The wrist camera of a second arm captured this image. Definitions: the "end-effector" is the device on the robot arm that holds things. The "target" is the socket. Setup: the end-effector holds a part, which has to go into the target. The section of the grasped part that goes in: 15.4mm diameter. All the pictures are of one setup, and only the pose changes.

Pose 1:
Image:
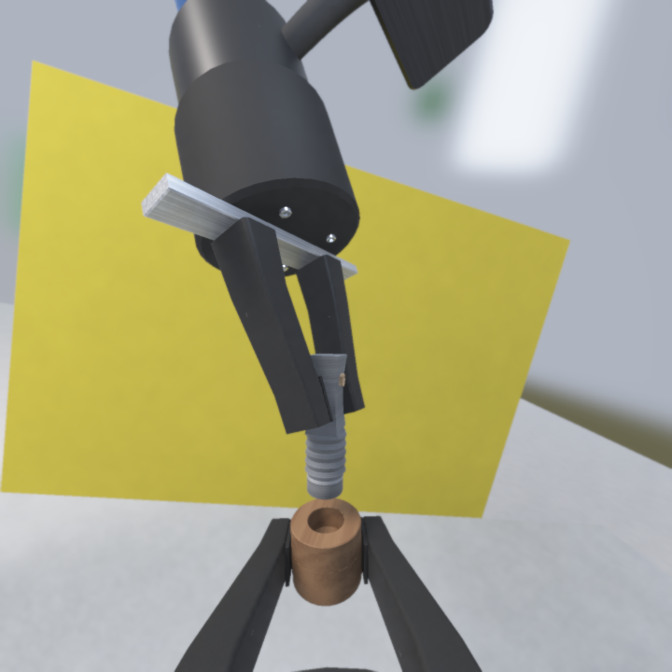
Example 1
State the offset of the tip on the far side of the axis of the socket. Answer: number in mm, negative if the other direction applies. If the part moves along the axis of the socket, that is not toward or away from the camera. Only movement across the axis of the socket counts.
1.6
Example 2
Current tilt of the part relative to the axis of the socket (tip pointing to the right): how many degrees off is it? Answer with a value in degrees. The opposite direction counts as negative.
-2.8
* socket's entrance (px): [326, 519]
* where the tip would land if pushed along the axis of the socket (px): [325, 516]
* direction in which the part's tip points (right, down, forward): [-0.02, 1.00, -0.01]

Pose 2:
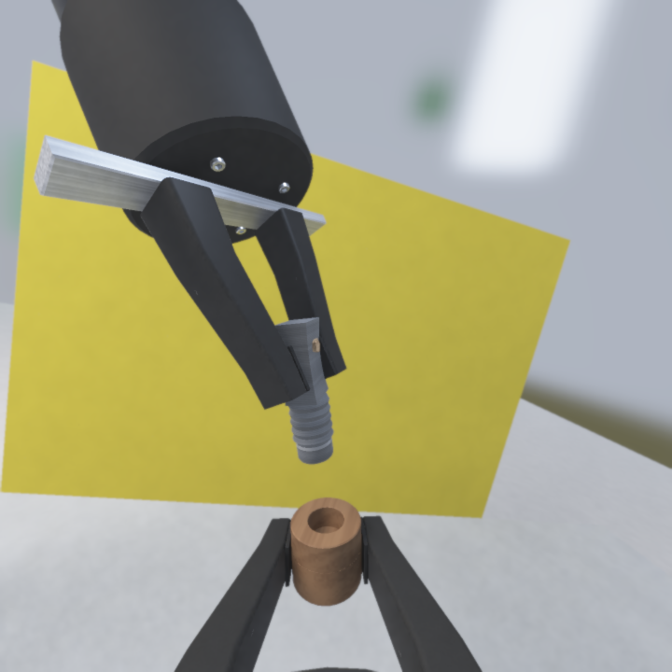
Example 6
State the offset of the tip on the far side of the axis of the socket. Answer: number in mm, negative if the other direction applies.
4.0
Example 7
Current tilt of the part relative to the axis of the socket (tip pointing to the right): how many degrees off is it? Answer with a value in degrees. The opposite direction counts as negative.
5.9
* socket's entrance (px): [326, 519]
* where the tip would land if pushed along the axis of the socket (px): [317, 513]
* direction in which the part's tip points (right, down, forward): [0.12, 0.98, 0.15]

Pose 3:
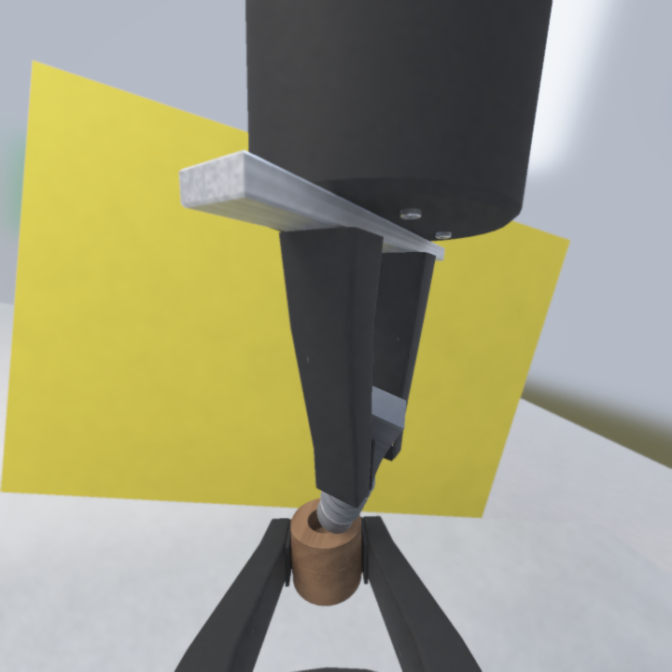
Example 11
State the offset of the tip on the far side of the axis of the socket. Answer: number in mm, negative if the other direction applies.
-2.7
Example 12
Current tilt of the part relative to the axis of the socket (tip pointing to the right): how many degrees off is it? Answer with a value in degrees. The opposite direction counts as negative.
-18.9
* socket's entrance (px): [326, 519]
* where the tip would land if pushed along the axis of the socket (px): [334, 523]
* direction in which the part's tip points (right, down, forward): [-0.32, 0.88, 0.36]

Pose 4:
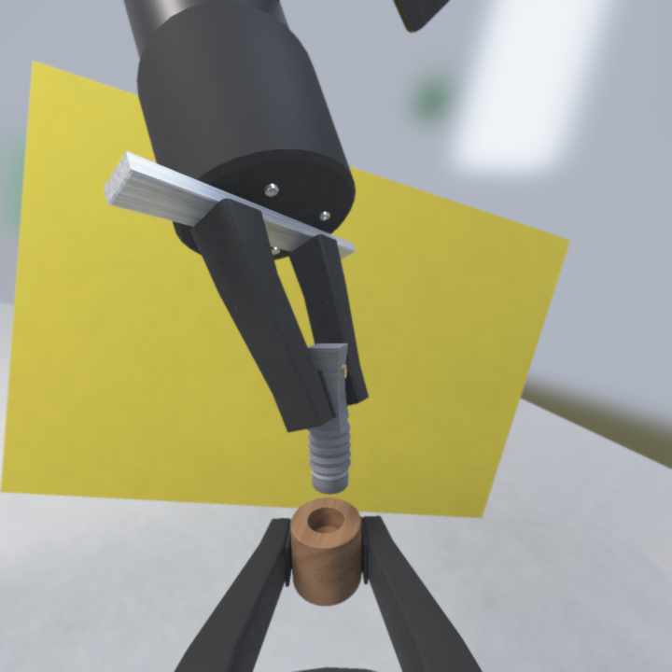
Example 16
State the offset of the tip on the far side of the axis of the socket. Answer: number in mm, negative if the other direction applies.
-1.1
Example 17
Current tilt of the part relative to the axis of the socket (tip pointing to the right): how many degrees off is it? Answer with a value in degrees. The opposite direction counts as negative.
-0.3
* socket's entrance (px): [326, 519]
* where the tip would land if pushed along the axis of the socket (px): [331, 520]
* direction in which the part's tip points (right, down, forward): [0.02, 1.00, 0.07]

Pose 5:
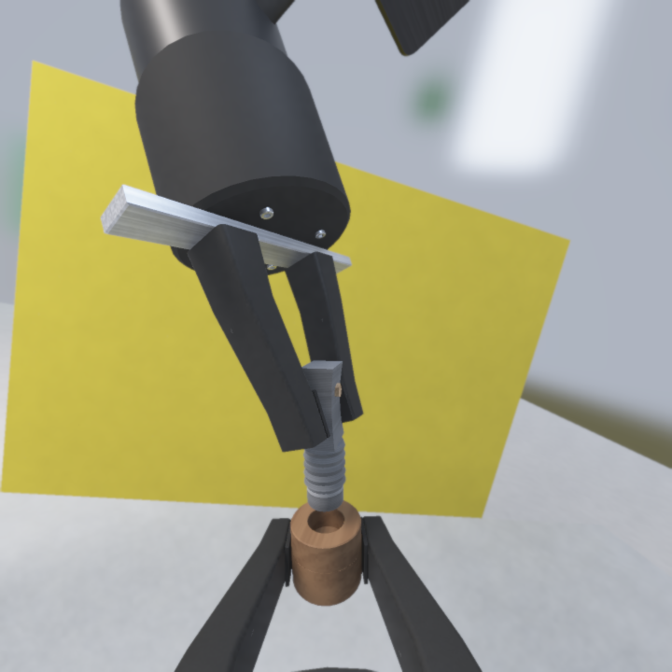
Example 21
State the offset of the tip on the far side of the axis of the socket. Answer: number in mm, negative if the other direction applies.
0.0
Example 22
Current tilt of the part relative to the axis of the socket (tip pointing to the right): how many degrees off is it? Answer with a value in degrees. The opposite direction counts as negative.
0.0
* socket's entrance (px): [326, 519]
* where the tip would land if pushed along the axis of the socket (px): [326, 519]
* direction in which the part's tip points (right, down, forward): [0.02, 1.00, 0.07]

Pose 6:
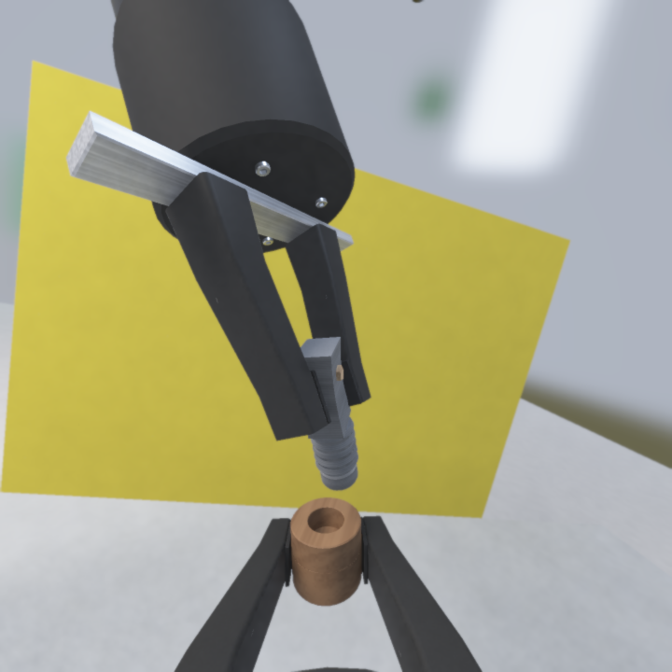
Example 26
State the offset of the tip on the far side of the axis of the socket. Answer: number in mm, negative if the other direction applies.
-1.7
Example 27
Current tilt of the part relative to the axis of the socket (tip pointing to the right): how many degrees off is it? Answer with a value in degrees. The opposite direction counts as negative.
7.1
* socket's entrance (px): [326, 519]
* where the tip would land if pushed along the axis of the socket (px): [340, 521]
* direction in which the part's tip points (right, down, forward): [0.14, 0.94, 0.32]

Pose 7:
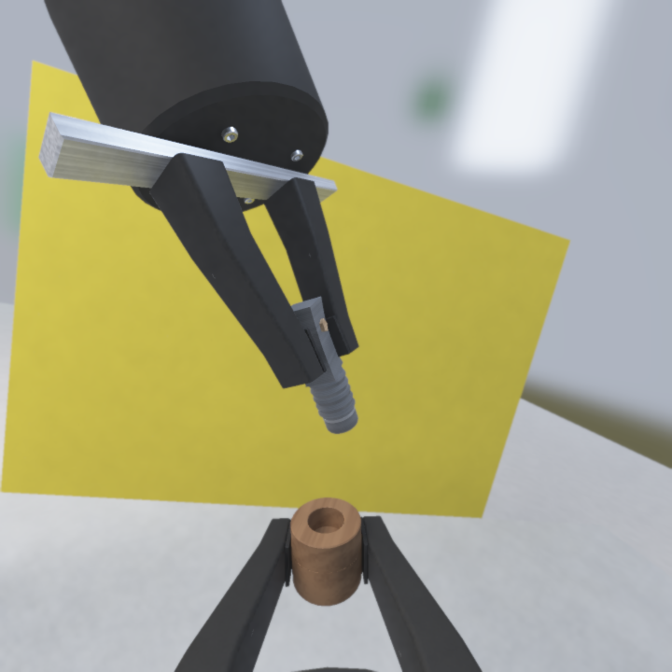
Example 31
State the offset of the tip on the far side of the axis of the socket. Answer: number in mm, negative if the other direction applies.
13.4
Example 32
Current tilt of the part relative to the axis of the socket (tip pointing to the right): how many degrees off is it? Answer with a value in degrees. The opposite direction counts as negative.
16.5
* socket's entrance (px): [326, 519]
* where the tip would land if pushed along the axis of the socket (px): [344, 498]
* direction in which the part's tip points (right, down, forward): [0.30, 0.91, 0.28]

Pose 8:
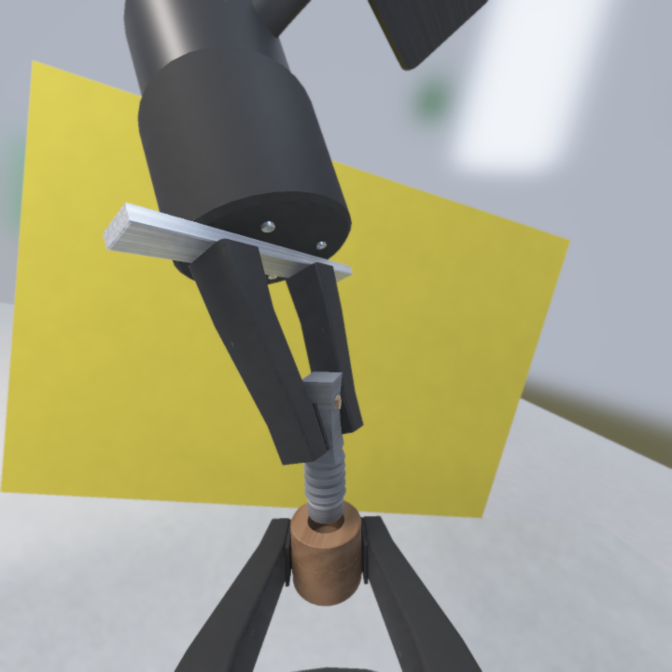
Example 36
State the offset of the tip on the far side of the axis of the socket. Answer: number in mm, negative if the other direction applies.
-0.1
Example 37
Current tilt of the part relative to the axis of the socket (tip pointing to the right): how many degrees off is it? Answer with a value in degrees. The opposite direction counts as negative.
0.3
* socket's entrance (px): [326, 519]
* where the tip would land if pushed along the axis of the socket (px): [326, 519]
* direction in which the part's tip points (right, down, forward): [0.03, 1.00, 0.08]
